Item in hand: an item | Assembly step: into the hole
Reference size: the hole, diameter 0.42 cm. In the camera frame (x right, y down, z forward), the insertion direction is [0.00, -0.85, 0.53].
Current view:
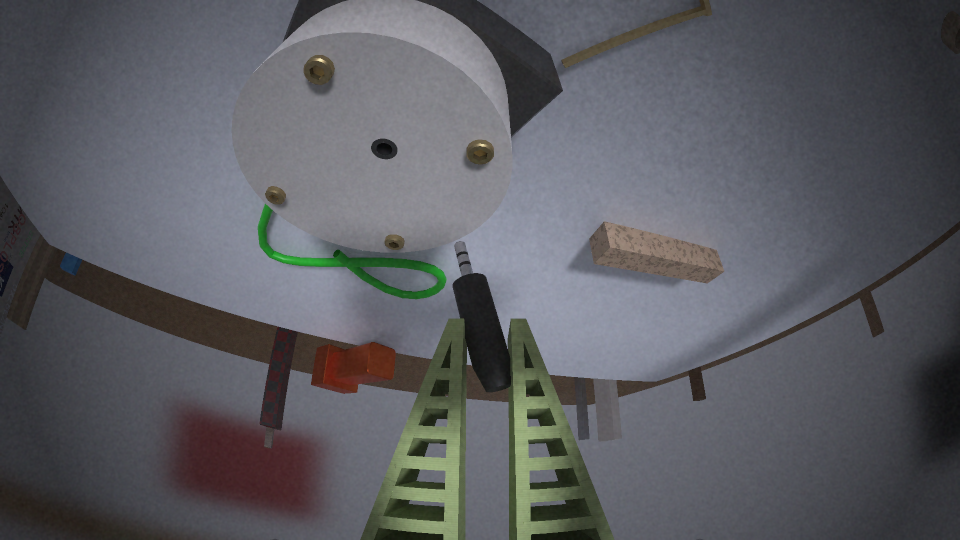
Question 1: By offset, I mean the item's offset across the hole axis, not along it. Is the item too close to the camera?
No.
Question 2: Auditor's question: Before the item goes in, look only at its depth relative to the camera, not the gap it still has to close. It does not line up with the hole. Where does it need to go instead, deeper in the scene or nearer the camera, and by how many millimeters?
Nearer the camera, 27.0 mm
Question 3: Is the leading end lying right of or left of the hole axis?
right
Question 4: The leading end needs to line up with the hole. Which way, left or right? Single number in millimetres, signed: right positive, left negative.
-24.6
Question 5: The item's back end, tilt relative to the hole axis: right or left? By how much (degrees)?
right, 14 degrees
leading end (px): [459, 243]
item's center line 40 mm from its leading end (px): [493, 369]
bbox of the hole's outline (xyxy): [376, 142, 392, 155]
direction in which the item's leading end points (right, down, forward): [-0.25, -0.82, 0.51]
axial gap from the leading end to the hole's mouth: 7.2 mm
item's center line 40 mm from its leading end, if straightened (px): [453, 373]
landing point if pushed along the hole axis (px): [460, 224]
